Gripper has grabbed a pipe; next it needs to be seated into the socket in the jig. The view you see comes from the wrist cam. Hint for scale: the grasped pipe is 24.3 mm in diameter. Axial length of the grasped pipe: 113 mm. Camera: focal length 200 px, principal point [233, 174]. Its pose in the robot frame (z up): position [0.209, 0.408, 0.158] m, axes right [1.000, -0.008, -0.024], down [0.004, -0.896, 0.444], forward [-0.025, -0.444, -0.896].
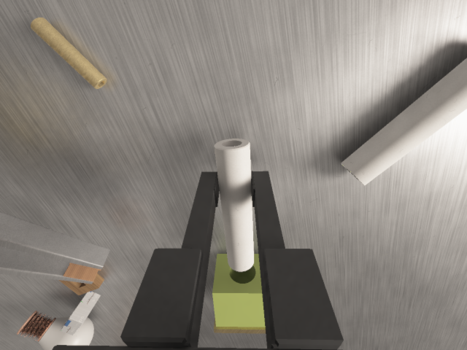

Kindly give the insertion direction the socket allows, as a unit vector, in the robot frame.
[0.02, -1.00, 0.00]
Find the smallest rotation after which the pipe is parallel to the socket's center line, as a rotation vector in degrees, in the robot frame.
[0, 0, -3]
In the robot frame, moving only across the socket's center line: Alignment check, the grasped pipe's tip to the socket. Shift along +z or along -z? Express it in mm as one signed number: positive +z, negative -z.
-3.0
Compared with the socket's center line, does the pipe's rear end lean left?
yes
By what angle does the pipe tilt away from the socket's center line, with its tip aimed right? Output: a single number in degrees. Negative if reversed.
+3
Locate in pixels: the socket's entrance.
[242, 271]
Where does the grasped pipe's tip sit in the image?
[240, 260]
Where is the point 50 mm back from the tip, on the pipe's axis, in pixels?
[237, 217]
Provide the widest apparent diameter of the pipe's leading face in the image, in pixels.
26 px
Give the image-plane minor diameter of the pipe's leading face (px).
22 px
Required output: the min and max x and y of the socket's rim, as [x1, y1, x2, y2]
[229, 260, 255, 283]
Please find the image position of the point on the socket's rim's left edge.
[229, 271]
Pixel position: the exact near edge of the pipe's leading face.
[240, 271]
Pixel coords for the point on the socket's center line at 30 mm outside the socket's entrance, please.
[242, 249]
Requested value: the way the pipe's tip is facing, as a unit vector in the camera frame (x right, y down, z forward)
[0.07, 0.89, 0.44]
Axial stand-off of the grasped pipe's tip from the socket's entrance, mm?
19.2 mm
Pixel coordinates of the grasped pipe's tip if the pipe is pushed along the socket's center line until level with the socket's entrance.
[241, 274]
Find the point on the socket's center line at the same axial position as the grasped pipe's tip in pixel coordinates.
[242, 257]
